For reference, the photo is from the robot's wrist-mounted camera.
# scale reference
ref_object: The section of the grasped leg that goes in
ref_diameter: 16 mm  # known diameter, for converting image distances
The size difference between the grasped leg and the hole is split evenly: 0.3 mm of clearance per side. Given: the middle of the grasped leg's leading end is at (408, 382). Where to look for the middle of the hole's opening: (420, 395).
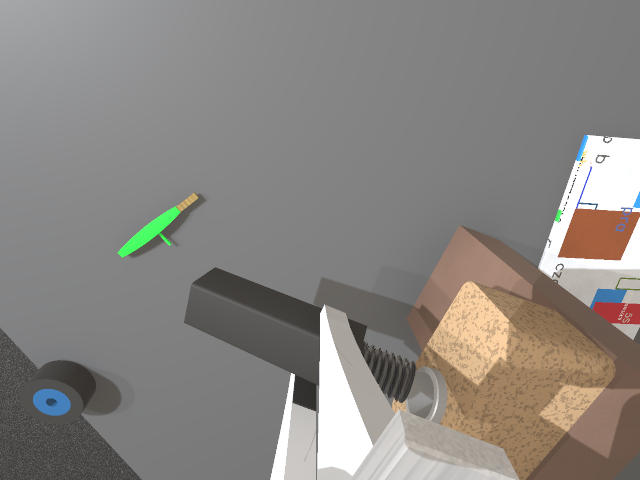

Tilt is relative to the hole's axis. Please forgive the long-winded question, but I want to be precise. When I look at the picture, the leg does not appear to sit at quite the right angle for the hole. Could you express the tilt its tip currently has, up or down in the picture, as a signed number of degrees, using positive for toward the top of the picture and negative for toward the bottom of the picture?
-8°
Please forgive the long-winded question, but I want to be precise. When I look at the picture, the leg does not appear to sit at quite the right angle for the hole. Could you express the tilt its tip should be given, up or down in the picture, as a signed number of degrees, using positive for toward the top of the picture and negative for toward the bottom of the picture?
+8°
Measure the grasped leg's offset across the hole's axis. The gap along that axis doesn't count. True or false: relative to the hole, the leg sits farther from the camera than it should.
True
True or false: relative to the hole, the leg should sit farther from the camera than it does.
False
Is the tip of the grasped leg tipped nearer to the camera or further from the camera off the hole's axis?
nearer
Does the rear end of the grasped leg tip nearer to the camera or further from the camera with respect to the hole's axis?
further
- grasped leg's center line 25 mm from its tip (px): (344, 355)
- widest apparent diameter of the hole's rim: 49 px
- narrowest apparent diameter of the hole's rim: 26 px
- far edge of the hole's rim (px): (408, 392)
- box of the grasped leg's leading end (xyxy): [401, 363, 415, 402]
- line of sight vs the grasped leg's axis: 79°
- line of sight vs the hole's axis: 58°
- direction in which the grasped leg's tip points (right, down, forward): [0.92, 0.35, -0.16]
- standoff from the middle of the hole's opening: 3.3 mm
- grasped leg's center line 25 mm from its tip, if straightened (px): (345, 365)
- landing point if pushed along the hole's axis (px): (416, 384)
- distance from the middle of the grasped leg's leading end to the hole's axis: 4.9 mm
